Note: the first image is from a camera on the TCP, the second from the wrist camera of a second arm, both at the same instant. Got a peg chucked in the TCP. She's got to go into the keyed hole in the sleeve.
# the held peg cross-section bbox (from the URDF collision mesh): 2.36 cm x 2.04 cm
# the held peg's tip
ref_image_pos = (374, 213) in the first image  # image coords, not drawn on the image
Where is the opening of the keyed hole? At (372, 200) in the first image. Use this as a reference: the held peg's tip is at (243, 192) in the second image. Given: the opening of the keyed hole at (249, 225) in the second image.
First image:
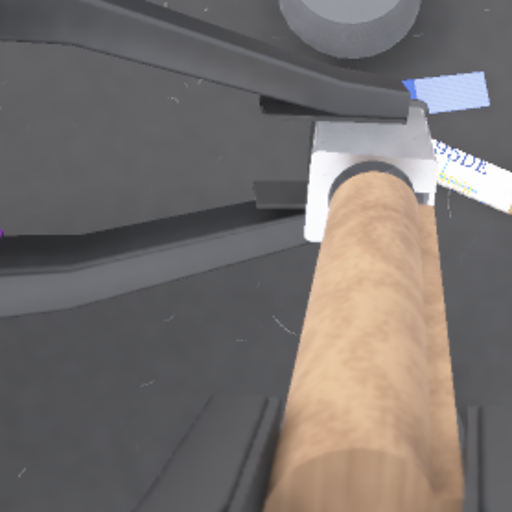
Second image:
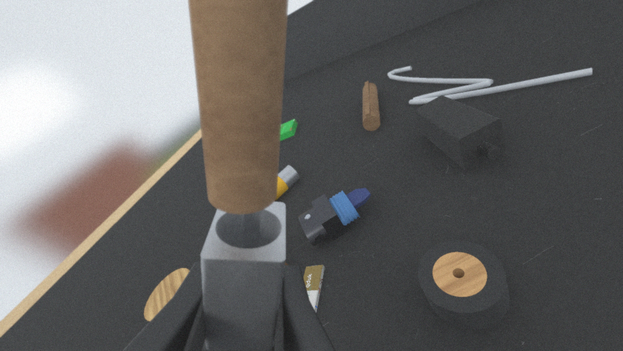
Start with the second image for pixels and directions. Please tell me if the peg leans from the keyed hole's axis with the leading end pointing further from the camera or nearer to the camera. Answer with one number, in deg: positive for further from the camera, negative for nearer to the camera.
3

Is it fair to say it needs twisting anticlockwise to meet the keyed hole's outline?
No

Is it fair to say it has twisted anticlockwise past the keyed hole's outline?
Yes

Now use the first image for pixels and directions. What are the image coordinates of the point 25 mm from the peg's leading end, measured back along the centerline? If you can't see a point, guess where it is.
(370, 259)

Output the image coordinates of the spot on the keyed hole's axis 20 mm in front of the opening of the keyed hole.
(374, 236)

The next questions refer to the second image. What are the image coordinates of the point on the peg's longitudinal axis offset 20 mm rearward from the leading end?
(242, 131)

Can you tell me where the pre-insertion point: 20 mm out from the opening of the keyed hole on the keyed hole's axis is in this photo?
(252, 172)

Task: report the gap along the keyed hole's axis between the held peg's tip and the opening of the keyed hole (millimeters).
13 mm

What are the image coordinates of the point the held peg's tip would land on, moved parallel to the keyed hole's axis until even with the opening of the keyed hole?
(242, 225)

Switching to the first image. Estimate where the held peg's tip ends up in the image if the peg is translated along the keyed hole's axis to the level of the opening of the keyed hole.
(373, 191)
